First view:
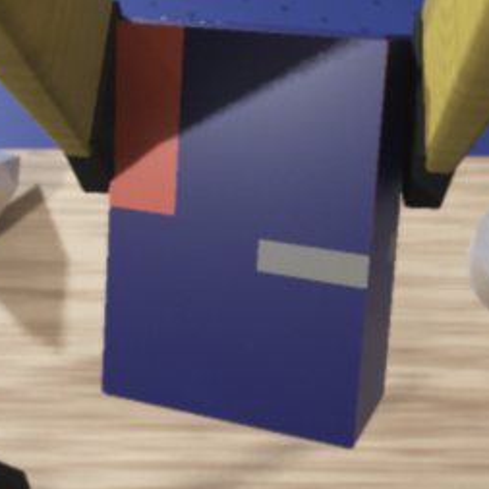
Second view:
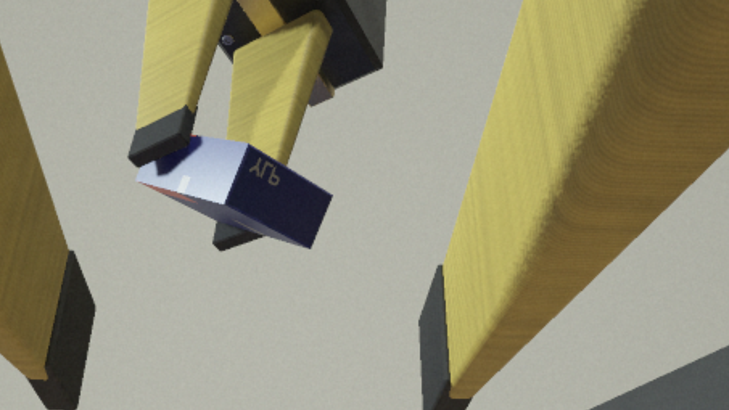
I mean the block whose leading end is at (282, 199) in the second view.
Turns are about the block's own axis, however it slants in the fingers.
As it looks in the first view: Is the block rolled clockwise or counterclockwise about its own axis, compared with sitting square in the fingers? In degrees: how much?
17° clockwise
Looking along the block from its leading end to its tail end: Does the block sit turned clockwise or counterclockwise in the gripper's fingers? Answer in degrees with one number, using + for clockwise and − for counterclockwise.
-17
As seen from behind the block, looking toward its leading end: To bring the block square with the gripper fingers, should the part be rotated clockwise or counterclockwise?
counterclockwise
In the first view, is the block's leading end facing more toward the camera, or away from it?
away
